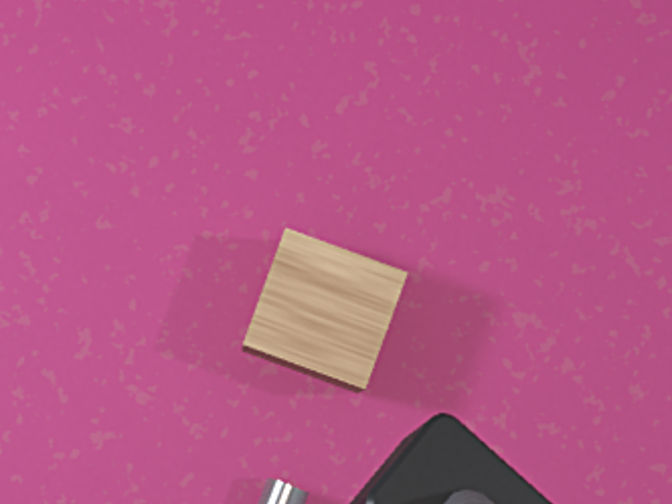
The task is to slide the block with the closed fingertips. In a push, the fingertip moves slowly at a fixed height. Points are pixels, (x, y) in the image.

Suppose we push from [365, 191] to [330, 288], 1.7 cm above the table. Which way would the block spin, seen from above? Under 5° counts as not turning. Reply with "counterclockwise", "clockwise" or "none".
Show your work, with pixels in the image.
In the image, it goes mostly down.
The center of mass is at [322, 312].
The push's line passes through the center of mass.
Pushing down, through the center of mass, slides it with almost no turn.
Answer: none
